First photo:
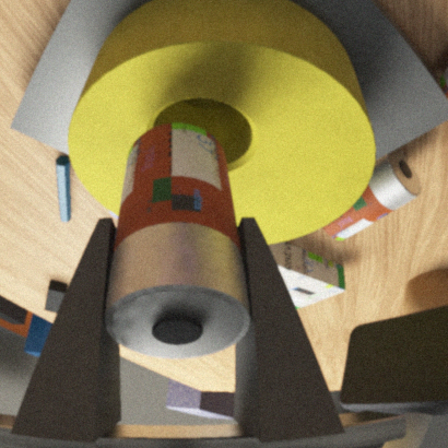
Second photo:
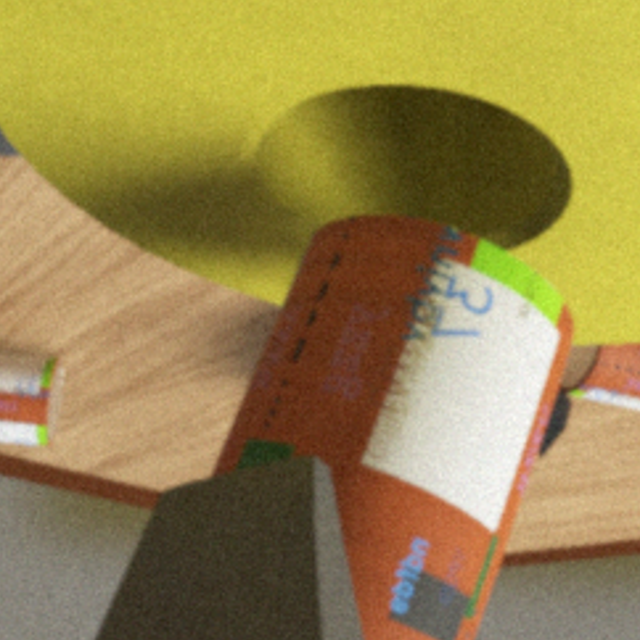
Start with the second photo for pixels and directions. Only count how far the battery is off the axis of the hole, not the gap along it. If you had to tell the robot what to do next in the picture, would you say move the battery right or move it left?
I'd say move it left.

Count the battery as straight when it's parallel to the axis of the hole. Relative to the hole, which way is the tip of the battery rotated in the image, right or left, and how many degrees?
Right, 16 degrees

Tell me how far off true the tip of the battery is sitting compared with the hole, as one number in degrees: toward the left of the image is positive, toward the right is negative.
-16°

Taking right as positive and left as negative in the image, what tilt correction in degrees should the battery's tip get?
-16°

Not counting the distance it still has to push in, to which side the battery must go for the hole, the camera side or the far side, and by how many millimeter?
To the camera side, 6 mm.

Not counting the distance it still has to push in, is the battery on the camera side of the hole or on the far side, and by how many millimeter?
On the far side, 6 mm.
